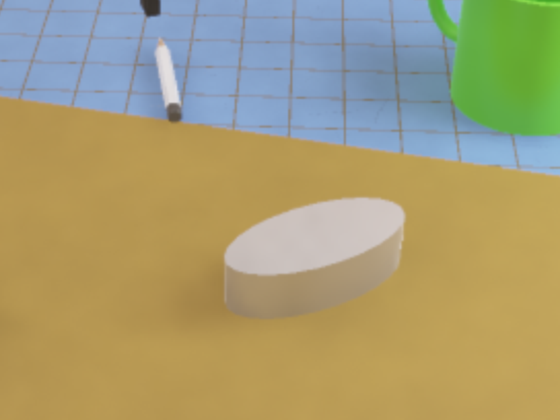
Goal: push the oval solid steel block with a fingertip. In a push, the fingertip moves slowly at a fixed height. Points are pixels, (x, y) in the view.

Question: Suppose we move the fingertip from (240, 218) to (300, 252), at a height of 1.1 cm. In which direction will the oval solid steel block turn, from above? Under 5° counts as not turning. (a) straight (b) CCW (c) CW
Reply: a
